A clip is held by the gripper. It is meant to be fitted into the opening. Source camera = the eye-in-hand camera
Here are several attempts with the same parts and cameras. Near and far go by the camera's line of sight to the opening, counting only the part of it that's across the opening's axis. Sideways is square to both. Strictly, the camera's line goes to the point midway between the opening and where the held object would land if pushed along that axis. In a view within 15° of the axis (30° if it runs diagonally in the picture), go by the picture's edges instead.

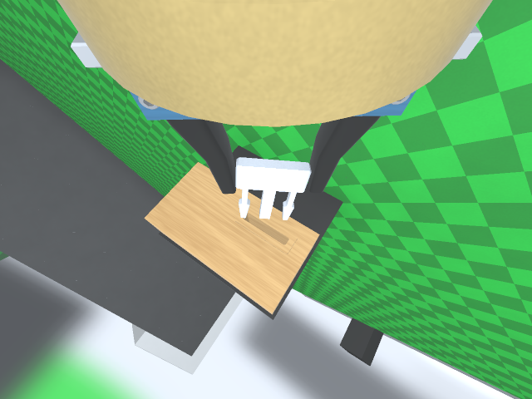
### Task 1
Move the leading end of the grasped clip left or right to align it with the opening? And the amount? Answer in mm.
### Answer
0 mm

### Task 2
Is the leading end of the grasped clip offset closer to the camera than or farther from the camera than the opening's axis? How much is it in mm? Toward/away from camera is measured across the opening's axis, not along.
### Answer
Farther, 5 mm

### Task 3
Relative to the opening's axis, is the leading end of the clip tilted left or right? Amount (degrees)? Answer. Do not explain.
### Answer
Left, 8°
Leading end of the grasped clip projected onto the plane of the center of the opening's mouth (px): x=264, y=221

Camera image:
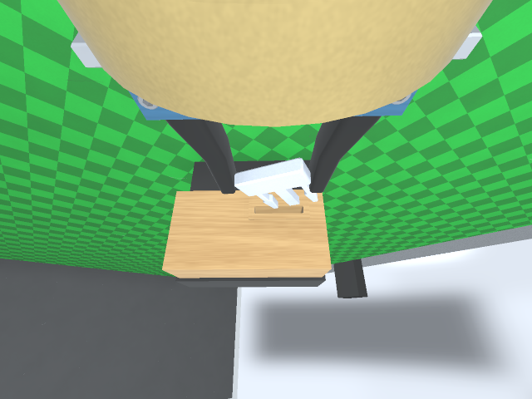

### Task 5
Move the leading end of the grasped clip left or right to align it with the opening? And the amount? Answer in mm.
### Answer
Left, 10 mm

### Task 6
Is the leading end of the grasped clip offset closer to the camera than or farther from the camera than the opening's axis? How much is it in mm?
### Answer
Farther, 1 mm

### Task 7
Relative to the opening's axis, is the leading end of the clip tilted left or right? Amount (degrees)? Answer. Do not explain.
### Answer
Right, 22°
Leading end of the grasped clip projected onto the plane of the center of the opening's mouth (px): x=293, y=209

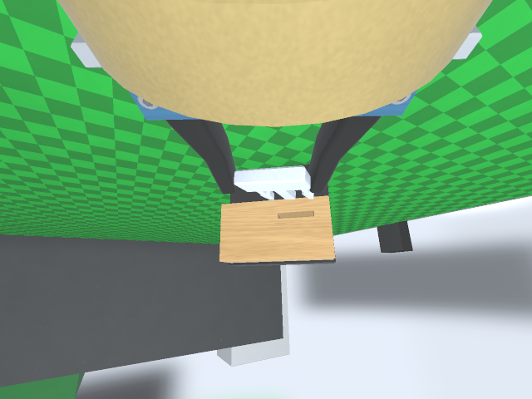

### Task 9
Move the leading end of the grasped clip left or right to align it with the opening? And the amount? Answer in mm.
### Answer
Left, 3 mm

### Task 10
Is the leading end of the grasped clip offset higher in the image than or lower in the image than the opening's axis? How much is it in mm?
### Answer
Lower, 4 mm

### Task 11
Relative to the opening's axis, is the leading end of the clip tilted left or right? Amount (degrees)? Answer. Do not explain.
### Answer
Right, 9°
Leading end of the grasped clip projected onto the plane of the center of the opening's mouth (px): x=298, y=218

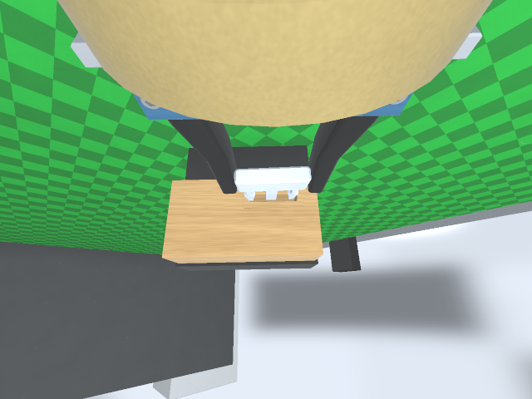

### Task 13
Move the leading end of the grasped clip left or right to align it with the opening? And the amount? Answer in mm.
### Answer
Right, 2 mm

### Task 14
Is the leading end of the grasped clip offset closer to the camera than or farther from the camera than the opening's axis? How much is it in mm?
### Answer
Closer, 3 mm

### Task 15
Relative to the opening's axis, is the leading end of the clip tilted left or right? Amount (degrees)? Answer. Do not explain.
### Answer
Left, 1°
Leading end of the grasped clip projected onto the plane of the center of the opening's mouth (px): x=270, y=202

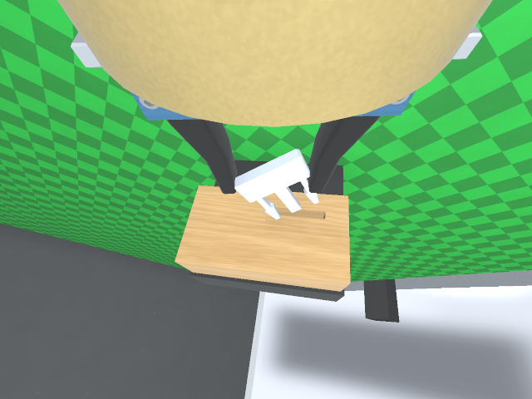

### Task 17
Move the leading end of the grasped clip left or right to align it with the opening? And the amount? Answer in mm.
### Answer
Right, 2 mm

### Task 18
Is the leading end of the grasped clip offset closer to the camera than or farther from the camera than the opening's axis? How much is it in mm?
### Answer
Farther, 1 mm

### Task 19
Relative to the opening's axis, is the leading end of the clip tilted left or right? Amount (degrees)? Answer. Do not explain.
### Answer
Right, 20°
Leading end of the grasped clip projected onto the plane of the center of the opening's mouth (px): x=295, y=211

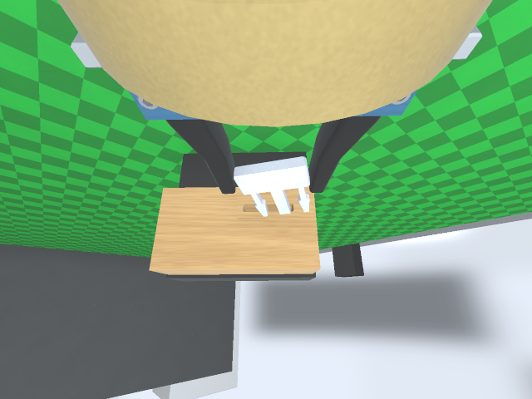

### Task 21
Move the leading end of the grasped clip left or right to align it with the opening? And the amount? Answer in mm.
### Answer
Left, 11 mm

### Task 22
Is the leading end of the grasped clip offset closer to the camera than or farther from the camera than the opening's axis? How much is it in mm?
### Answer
Closer, 4 mm

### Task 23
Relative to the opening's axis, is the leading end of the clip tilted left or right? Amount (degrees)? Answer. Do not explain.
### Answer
Right, 14°
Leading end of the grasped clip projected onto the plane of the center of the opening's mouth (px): x=285, y=213

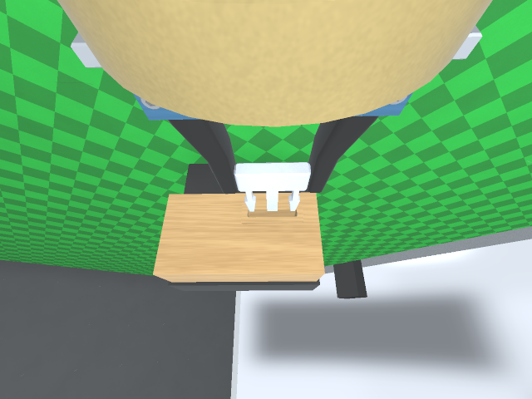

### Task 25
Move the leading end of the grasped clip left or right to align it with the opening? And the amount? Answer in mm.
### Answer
0 mm

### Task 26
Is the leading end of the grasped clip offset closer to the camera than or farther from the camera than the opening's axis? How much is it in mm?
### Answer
0 mm

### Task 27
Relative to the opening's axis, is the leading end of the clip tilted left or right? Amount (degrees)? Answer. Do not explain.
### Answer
0°
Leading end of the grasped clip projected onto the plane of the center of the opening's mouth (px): x=272, y=213

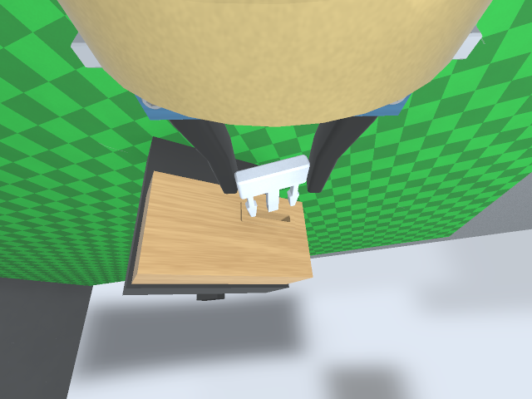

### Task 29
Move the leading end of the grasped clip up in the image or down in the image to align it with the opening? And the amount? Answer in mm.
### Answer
Down, 3 mm

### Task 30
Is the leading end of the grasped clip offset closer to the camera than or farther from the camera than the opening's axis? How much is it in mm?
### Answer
Closer, 1 mm

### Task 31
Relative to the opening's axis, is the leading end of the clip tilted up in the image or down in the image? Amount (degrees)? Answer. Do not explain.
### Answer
Down, 19°
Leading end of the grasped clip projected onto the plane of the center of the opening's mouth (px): x=266, y=212
